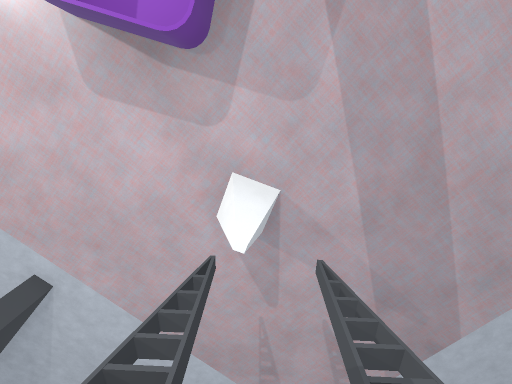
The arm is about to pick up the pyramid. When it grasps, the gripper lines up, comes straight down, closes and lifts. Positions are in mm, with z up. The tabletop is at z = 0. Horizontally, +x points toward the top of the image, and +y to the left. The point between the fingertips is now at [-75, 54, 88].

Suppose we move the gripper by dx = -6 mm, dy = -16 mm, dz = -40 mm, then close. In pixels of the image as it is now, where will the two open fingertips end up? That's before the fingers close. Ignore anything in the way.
[245, 238] and [324, 241]

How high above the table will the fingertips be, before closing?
47 mm

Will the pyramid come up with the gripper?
No

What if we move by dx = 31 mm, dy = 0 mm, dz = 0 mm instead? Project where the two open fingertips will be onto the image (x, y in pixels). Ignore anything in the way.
[212, 216] and [320, 220]

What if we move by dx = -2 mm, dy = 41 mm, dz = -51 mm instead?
[178, 226] and [253, 229]

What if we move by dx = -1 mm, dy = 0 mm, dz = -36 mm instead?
[224, 235] and [306, 238]

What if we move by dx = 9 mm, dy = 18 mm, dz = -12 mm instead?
[191, 239] and [286, 243]
